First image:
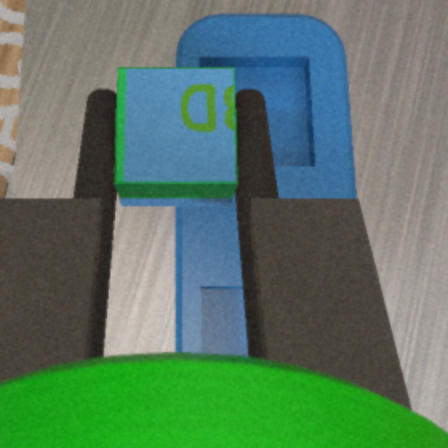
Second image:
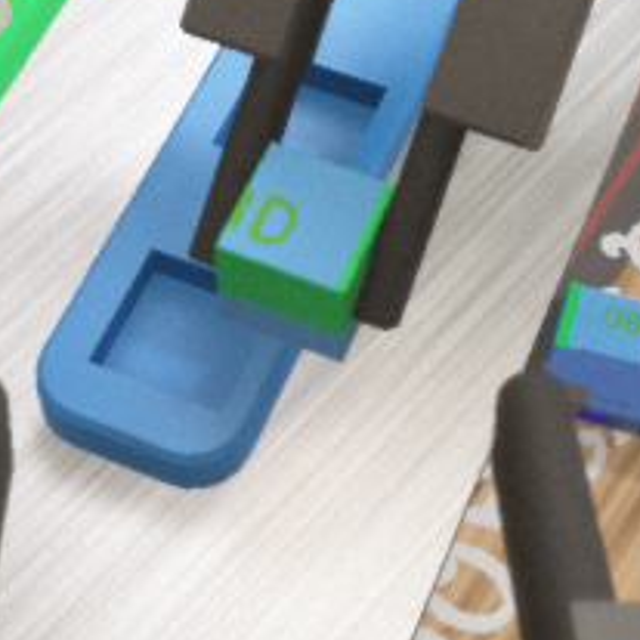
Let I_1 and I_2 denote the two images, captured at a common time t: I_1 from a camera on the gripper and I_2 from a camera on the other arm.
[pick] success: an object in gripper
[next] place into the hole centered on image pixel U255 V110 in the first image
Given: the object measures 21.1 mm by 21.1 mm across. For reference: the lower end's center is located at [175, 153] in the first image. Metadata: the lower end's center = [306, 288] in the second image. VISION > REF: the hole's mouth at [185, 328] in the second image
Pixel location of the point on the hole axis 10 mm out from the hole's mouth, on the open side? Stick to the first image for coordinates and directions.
[260, 97]

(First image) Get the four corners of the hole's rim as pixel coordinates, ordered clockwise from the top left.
[198, 56], [309, 56], [315, 166], [199, 166]

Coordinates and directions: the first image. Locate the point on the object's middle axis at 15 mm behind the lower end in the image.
[175, 133]

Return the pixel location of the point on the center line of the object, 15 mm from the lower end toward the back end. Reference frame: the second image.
[306, 239]

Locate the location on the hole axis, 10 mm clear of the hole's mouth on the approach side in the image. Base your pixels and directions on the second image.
[182, 296]

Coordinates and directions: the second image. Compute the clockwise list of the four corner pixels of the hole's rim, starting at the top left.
[152, 247], [281, 296], [221, 413], [87, 361]

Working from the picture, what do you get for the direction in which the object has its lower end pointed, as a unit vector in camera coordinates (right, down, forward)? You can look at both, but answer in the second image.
[0.03, 0.54, 0.84]

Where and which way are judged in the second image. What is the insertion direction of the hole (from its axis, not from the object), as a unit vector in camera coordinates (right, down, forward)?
[0.02, 0.56, 0.83]

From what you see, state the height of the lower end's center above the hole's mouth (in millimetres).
7.3

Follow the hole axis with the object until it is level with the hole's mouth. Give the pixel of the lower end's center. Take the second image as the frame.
[306, 311]

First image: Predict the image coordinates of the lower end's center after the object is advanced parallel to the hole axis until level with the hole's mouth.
[175, 160]

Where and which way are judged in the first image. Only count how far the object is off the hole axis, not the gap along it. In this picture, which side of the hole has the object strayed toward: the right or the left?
It has strayed toward the left.

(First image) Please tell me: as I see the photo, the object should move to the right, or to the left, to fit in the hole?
To the right

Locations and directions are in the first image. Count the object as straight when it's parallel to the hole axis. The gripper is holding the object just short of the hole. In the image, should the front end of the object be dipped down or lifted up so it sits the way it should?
up

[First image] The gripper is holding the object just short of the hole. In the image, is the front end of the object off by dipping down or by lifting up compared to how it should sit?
down

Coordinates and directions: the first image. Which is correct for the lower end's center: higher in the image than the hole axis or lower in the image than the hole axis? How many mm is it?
10.8 mm lower

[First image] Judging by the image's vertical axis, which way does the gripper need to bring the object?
Up

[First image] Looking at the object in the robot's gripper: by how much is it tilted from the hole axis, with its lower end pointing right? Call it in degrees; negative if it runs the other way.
0

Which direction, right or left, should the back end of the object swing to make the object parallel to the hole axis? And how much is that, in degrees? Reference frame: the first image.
0°
